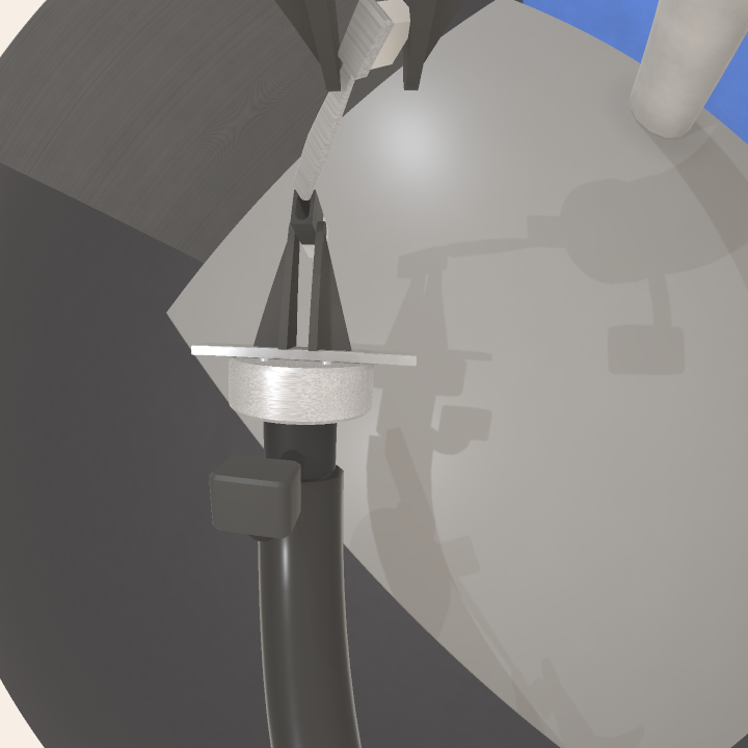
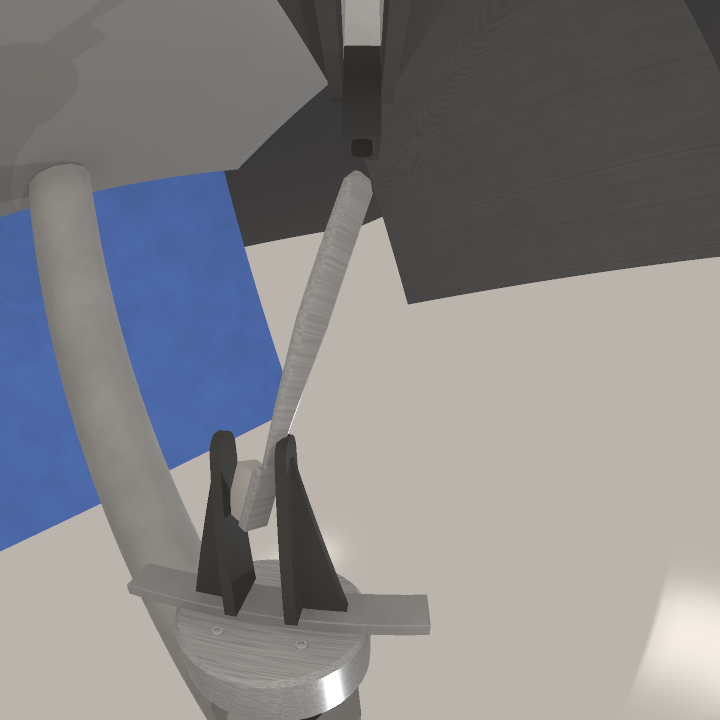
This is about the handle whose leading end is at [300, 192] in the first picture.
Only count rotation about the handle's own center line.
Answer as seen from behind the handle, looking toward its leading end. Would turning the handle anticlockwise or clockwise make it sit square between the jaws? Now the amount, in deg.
30 degrees clockwise

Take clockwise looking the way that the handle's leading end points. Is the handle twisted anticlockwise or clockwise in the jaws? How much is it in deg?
30 degrees anticlockwise

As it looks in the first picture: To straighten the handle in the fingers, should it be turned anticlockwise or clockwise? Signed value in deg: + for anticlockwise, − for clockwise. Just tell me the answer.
-30

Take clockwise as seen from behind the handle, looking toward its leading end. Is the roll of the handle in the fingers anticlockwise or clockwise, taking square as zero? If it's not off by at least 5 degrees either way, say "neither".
anticlockwise
